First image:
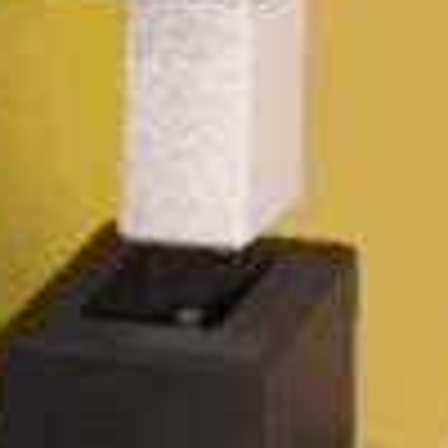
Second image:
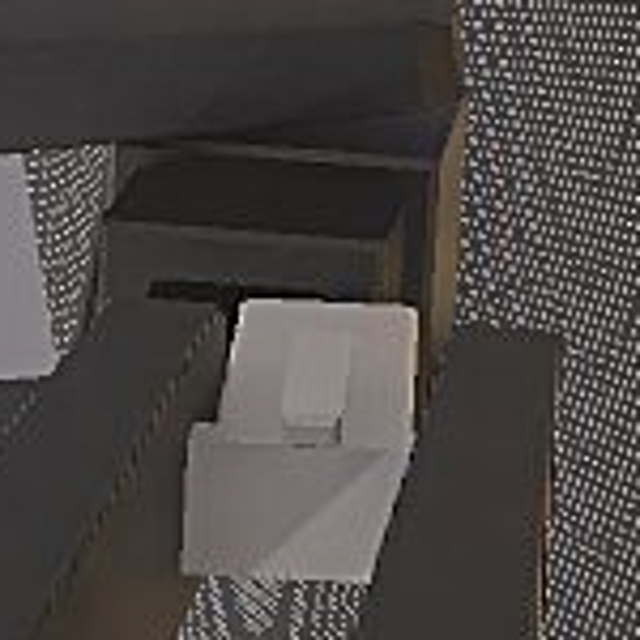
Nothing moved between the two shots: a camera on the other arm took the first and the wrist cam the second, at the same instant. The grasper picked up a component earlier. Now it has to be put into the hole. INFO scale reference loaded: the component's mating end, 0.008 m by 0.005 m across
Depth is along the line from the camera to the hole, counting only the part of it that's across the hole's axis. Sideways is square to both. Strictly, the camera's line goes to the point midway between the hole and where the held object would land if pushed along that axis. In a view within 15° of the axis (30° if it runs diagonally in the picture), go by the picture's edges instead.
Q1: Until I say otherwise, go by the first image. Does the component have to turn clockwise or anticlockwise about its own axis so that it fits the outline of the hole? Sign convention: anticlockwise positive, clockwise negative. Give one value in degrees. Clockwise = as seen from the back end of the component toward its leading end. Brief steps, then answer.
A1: Across its leading end, its midline runs from x=147, y=215 to x=274, y=226
Matched to the hole, that would run from x=147, y=215 to x=274, y=226
So it's rolled about 0°
Answer: 0
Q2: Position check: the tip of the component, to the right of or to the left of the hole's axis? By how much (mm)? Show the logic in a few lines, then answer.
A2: Leading end at x=210, y=221, hole at x=179, y=285
Gap along the axis ≈ 1.0 mm
Pushed straight in, it lands at x=210, y=246
Its miss has a component of 31.1 px to the right
Scale that way ≈ 27.07 px/mm
Offset = 31.1 / 27.07 = 1.1 mm
Answer: 1.1 mm right
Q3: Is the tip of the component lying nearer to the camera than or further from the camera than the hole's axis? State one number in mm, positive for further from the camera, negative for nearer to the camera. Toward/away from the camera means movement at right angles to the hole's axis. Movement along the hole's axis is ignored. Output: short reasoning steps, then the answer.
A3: The first image: leading end at x=210, y=221, hole at x=179, y=285
The second image: leading end at x=328, y=353, hole at x=236, y=340
Let g be the gap along the axis, d the offset away from the first image's camera, and s the offset to the right in the first image
s ≈ 1.2 mm
In the first image it looks 2.4 mm out along the axis: 0.94 g + 0.35 d = 2.4
In the second image it looks 4.0 mm across the axis (right is positive): 0.77 d + 0.63 s = 4.0
Solving: g = 1.0 mm, d = 4.2 mm
Answer: 4.2
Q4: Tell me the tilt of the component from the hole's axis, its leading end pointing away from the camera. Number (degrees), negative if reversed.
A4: -5
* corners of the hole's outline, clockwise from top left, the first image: x=143, y=241, x=279, y=255, x=216, y=332, x=72, y=317
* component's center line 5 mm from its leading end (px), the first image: x=213, y=90
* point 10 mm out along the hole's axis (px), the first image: x=181, y=20
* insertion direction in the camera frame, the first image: [-0.02, 0.98, 0.21]
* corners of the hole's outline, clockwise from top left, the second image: x=148, y=277, x=329, y=292, x=323, y=403, x=143, y=389
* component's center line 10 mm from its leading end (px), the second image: x=317, y=429
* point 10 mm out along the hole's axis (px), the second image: x=197, y=417
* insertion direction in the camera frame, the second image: [0.05, -0.13, 0.99]
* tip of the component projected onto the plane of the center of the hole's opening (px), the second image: x=330, y=346
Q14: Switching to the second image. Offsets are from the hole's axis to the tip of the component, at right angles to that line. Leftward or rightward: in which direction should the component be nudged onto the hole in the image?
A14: Leftward
